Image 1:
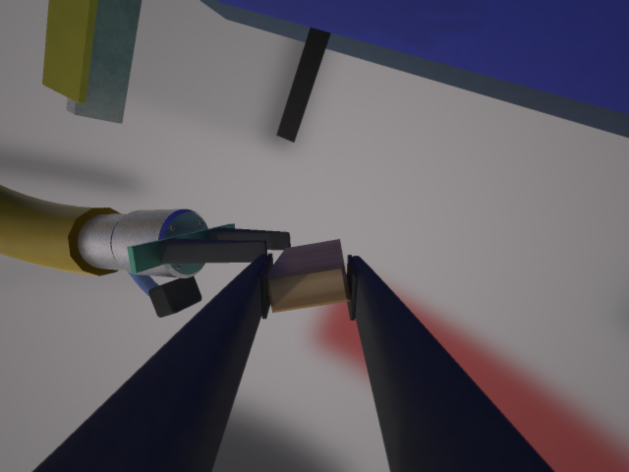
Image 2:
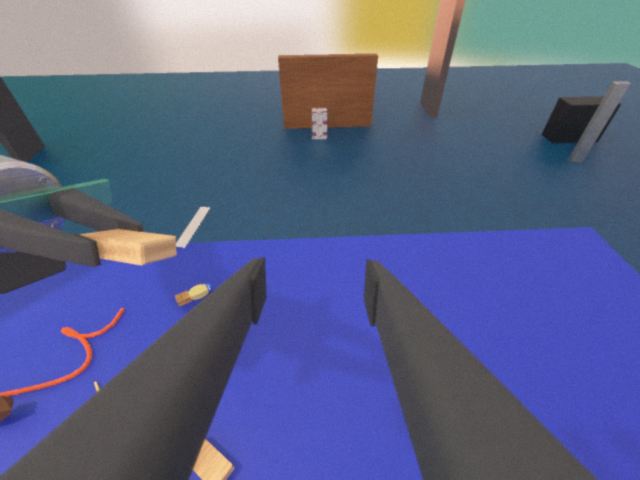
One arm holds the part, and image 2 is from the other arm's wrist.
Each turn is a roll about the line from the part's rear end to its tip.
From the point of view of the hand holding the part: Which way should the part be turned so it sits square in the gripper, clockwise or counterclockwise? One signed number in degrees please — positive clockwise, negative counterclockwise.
11.3
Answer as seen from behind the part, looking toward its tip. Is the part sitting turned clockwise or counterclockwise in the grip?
Counterclockwise
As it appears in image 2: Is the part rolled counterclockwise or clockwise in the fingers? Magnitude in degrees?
Clockwise, 11.3 deg
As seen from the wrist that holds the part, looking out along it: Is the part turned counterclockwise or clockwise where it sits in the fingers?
Counterclockwise
